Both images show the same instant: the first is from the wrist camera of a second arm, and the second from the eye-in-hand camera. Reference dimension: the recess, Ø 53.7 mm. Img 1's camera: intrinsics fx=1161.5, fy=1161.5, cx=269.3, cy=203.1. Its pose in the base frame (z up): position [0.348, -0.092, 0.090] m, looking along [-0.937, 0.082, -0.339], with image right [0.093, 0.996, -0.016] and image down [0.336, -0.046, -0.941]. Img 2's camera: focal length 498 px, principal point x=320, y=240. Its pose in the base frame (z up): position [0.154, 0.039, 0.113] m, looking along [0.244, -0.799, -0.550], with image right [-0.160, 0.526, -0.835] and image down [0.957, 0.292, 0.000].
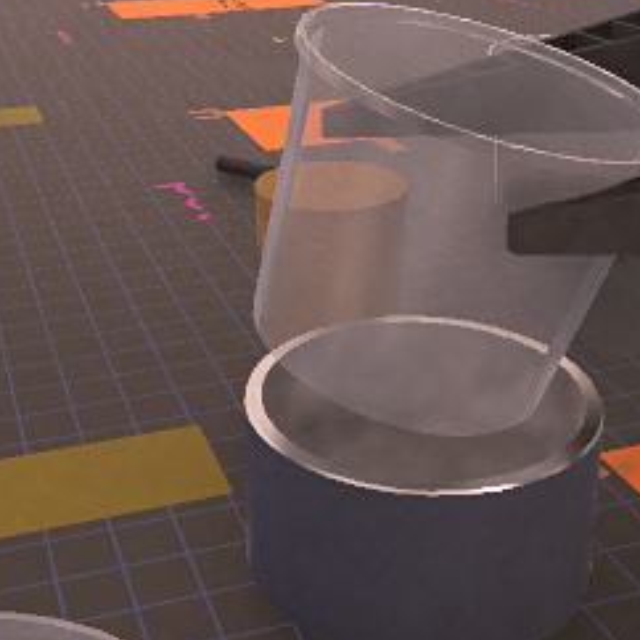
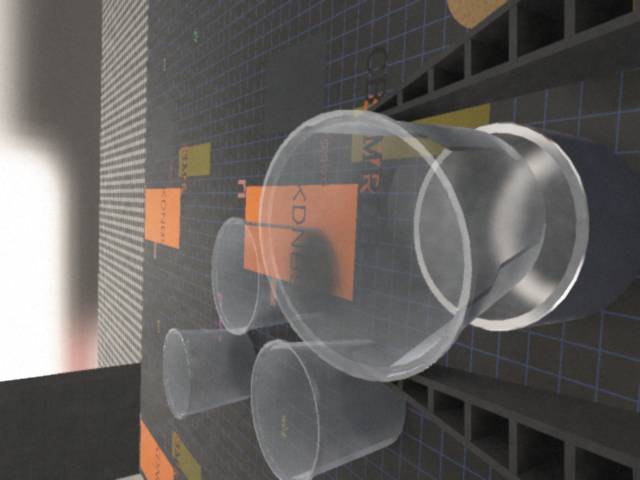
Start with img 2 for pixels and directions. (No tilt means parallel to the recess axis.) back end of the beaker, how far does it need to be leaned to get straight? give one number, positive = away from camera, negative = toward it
+12°
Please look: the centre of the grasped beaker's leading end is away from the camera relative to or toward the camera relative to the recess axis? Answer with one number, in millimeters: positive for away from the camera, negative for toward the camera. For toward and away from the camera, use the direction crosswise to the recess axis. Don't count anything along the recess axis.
3
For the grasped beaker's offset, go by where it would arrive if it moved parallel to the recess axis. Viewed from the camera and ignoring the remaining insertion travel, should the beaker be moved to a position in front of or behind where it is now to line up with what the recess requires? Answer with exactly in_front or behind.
in_front
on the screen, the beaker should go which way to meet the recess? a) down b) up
a
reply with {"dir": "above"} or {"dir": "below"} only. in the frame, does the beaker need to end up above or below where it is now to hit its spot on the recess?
{"dir": "below"}
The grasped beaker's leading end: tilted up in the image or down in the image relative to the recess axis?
Up
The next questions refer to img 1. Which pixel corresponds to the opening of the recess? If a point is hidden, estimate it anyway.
x=420, y=391
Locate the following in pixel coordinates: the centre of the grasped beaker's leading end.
x=397, y=341
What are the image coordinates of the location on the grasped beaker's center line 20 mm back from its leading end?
x=433, y=237
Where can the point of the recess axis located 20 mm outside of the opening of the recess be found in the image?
x=424, y=281
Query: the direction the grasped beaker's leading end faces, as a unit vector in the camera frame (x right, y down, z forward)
[-0.24, 0.88, 0.42]
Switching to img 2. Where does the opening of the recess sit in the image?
x=485, y=226
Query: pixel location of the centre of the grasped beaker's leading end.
x=456, y=216
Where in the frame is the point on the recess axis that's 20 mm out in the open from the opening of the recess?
x=436, y=225
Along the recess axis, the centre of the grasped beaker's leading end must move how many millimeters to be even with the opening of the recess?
9 mm
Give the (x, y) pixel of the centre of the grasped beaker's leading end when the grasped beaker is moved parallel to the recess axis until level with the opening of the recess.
x=476, y=217
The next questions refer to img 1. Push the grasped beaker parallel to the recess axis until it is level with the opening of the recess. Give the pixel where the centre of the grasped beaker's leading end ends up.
x=396, y=387
